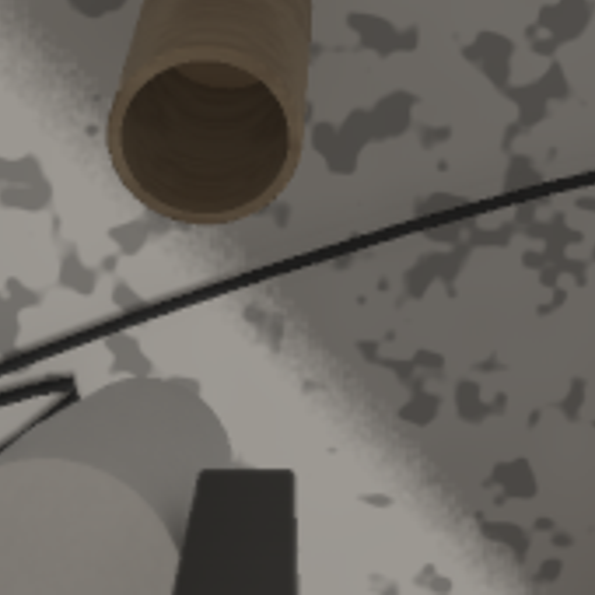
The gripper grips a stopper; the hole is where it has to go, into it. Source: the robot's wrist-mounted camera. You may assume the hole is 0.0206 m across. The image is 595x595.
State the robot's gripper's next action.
Tilt the stopper's rear end 8 degrees right and 19 degrees away from the camera, pivoting on its tip. Move the stopper 0.32 cm towards the camera. Then slide it straight in.
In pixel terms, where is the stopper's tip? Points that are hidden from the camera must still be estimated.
[142, 471]
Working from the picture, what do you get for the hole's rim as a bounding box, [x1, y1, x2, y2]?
[121, 60, 288, 213]
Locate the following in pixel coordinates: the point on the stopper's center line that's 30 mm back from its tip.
[66, 576]
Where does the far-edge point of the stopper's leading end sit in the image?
[120, 563]
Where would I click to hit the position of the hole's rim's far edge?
[191, 212]
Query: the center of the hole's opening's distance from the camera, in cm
24.3 cm
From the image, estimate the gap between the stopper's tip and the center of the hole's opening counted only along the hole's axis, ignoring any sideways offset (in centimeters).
6.28 cm
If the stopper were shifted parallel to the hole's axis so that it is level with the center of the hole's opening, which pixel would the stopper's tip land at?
[199, 161]
